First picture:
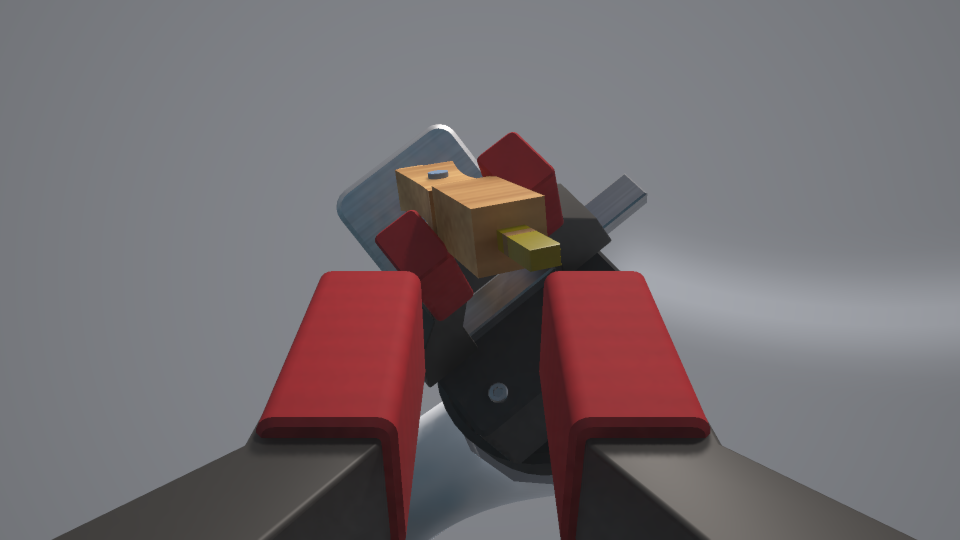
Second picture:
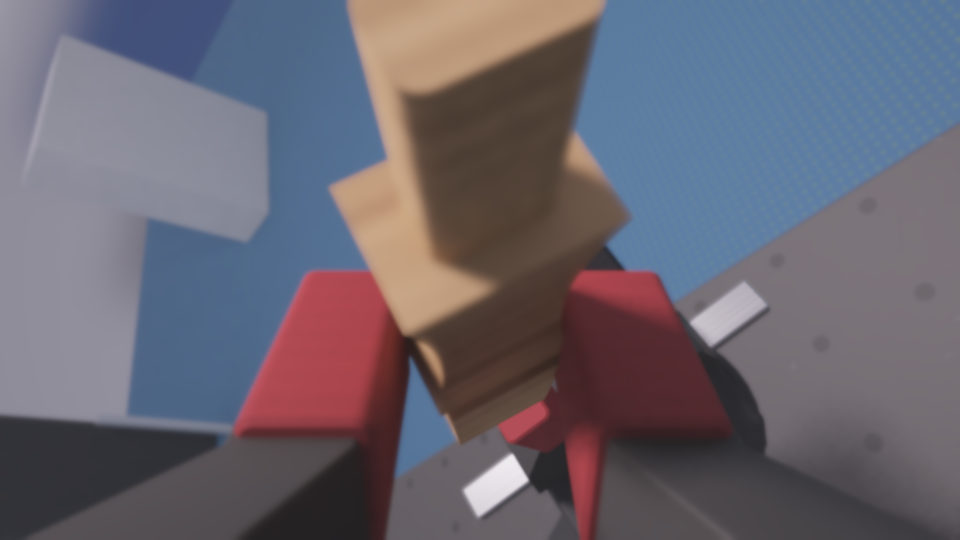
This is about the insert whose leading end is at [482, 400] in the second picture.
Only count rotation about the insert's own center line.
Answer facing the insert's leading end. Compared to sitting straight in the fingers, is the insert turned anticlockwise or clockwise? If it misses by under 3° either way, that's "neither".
Clockwise

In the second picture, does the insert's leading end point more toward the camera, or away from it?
Away

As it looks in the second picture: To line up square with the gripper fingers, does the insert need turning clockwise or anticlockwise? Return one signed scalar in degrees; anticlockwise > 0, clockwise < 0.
-28

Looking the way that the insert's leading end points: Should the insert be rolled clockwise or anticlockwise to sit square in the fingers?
Clockwise

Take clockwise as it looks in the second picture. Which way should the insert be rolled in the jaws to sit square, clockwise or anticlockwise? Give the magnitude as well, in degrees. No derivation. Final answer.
Clockwise, 28°
